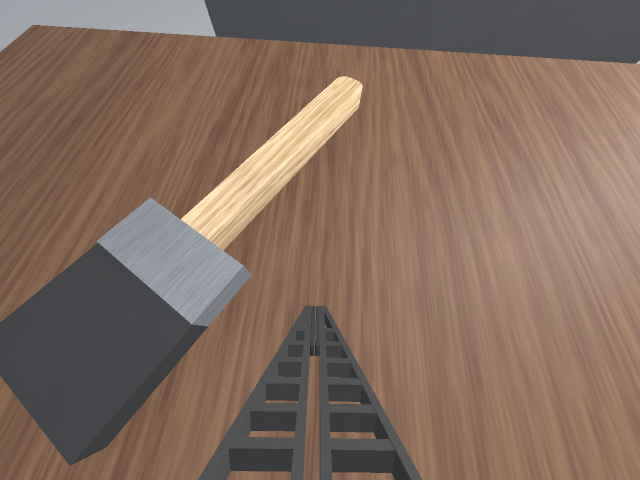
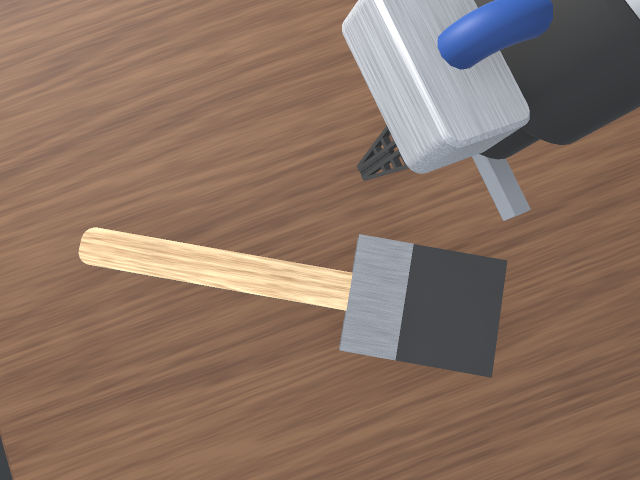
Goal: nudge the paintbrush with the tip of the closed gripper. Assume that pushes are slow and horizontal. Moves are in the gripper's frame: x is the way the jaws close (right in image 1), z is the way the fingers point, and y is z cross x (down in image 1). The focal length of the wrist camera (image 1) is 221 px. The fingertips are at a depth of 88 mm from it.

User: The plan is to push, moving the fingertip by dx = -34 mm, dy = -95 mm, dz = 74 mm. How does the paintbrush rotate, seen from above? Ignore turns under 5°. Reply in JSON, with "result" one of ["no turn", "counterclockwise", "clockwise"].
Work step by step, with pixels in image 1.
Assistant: The push goes from (315, 310) to (265, 106).
In image 1, it goes mostly up.
The center of mass is at (208, 229).
The push's line passes right of the center of mass.
Pushing up, right of the center of mass, turns it counterclockwise.
Answer: {"result": "counterclockwise"}
